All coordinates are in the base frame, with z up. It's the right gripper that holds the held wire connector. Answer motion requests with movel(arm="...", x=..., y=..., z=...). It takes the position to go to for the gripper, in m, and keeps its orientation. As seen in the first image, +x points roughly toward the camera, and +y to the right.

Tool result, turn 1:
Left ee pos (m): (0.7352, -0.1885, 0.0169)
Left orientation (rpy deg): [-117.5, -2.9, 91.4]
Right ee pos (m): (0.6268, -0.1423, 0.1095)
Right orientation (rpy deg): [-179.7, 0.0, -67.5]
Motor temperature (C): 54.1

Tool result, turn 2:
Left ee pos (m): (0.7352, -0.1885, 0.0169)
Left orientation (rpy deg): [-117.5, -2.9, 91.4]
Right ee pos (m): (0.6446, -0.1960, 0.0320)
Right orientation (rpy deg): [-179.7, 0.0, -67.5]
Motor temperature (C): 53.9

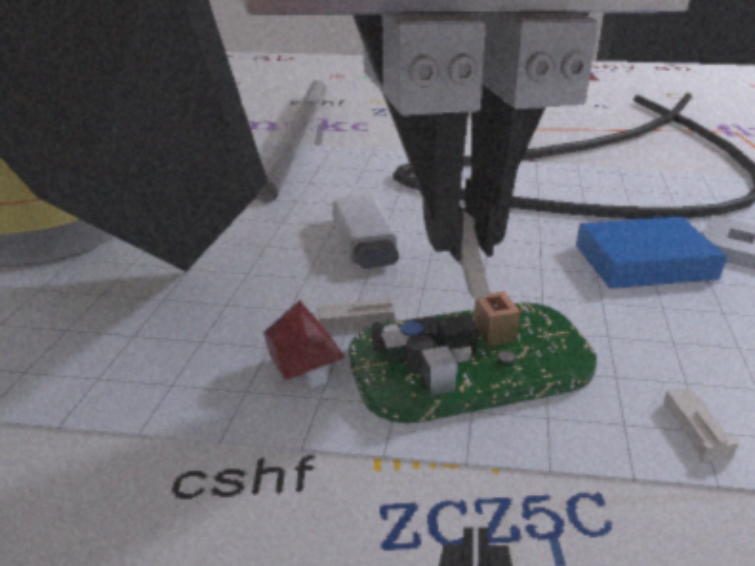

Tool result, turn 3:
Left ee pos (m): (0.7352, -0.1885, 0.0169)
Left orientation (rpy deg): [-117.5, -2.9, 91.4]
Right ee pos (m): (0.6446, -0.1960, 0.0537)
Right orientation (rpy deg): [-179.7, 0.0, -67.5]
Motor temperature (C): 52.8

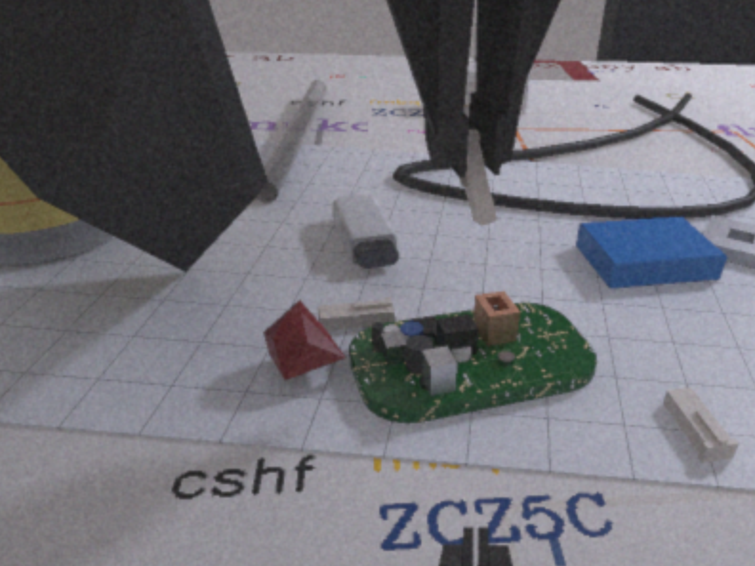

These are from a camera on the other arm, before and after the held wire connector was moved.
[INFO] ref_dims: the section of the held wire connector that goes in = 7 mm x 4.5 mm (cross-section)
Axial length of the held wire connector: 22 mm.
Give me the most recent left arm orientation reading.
[-117.5, -2.9, 91.4]

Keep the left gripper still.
movel(arm="left", x=0.7352, y=-0.1885, z=0.0169)
